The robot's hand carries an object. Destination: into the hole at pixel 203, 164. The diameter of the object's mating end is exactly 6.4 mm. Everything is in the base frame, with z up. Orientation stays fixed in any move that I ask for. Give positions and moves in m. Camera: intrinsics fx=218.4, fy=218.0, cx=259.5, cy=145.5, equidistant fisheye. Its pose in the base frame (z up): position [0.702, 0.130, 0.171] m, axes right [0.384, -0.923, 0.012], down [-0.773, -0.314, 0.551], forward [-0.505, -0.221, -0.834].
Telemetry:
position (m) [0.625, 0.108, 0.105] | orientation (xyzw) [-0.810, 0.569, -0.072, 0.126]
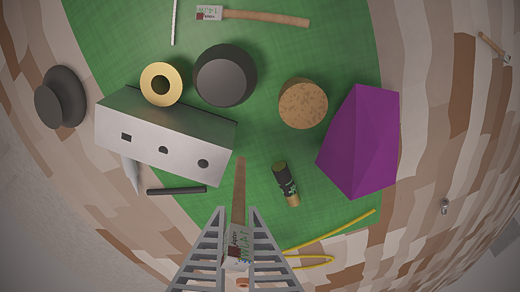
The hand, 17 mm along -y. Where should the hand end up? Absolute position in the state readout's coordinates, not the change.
[0.625, 0.091, 0.105]

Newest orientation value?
[-0.810, 0.569, -0.072, 0.126]
